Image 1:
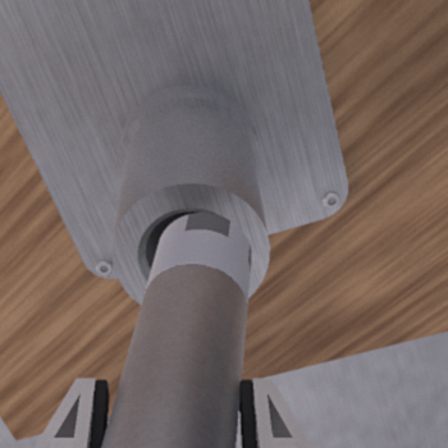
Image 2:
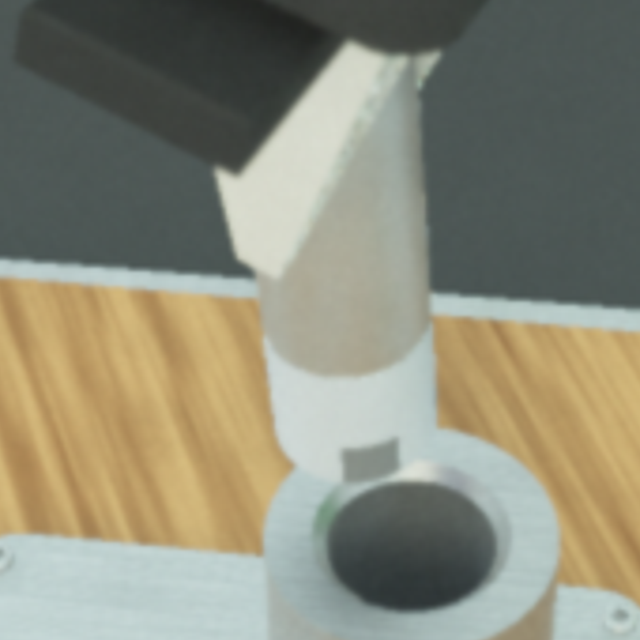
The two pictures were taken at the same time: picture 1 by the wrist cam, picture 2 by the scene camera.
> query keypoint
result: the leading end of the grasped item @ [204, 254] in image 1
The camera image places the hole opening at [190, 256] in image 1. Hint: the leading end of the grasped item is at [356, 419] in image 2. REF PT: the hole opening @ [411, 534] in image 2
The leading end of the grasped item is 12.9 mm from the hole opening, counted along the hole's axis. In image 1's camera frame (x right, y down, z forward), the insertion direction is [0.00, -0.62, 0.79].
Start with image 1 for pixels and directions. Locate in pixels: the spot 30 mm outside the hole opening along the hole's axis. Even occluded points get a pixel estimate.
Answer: [192, 340]
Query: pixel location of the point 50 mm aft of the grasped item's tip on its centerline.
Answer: [172, 433]
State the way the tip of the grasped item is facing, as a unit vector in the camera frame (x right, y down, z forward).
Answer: [0.12, -0.62, 0.78]
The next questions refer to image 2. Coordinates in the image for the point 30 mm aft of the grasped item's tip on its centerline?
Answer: [339, 242]
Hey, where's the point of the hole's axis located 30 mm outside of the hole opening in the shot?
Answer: [413, 346]
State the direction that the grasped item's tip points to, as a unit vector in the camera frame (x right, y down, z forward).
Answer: [0.05, 0.71, 0.70]
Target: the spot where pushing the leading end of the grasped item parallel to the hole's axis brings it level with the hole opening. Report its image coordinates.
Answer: [357, 496]
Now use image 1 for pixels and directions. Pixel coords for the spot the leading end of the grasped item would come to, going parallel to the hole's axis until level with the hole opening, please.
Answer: [203, 222]
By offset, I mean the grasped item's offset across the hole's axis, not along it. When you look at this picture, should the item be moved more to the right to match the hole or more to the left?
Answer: left
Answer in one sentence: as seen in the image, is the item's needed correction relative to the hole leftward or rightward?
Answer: Its needed correction is leftward.
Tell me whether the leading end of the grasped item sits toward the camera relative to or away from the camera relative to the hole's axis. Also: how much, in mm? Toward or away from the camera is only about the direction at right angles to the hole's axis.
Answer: toward, 8 mm
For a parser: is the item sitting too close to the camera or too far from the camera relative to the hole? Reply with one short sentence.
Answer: It is too close to the camera.
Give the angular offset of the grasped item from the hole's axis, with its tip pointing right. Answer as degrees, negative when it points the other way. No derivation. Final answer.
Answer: 7
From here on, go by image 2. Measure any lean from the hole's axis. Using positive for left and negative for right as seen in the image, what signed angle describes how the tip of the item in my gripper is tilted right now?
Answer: -3°
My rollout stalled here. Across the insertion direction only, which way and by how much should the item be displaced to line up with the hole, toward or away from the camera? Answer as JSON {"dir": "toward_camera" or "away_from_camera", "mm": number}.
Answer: {"dir": "toward_camera", "mm": 6}
